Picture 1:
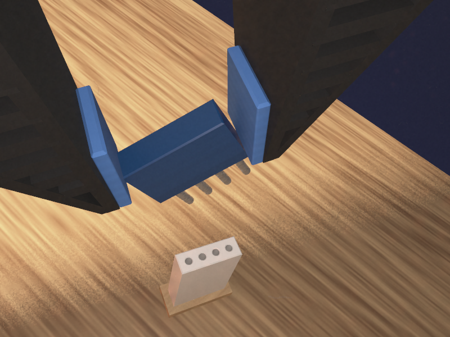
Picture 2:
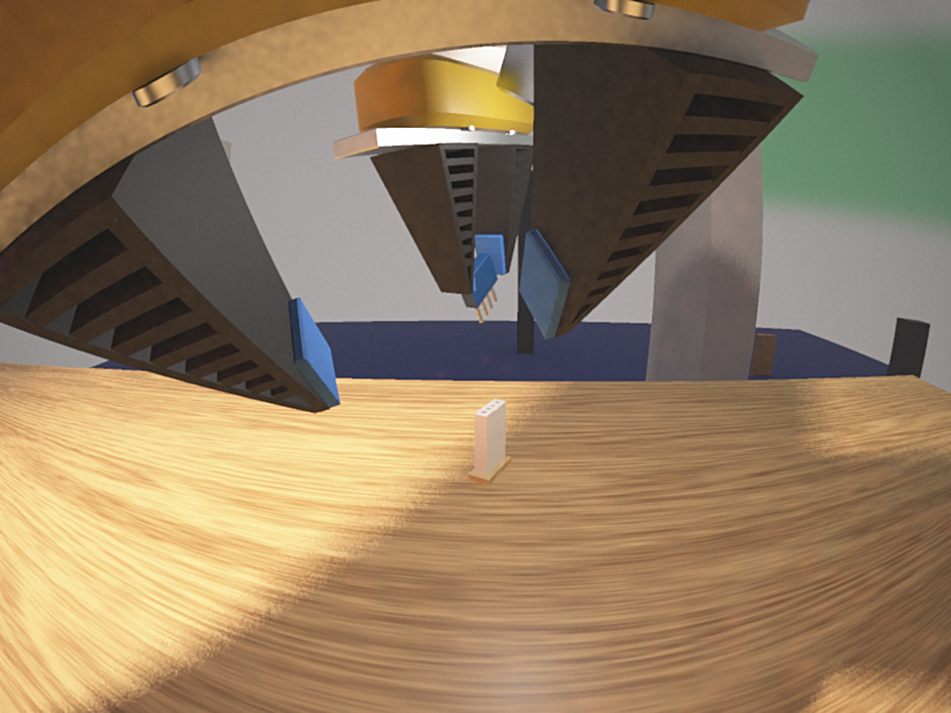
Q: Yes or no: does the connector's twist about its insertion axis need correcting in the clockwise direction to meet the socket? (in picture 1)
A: No

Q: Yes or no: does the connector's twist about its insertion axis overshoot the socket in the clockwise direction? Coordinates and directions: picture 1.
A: Yes

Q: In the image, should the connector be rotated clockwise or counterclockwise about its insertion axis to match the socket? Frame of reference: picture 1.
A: counterclockwise

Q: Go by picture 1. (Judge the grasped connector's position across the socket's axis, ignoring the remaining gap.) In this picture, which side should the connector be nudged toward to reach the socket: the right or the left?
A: It should be nudged toward the right.

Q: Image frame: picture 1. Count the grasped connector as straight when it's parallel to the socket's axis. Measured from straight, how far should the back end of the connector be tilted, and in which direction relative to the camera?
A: 21°, away from the camera

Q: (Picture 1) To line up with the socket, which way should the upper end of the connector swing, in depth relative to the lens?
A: Away from the lens

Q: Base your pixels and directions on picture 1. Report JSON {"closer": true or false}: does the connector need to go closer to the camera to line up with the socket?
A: {"closer": false}

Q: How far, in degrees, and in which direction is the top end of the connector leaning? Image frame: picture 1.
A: 26° to the left

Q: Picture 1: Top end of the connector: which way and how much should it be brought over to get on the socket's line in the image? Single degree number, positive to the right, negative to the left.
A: 26°
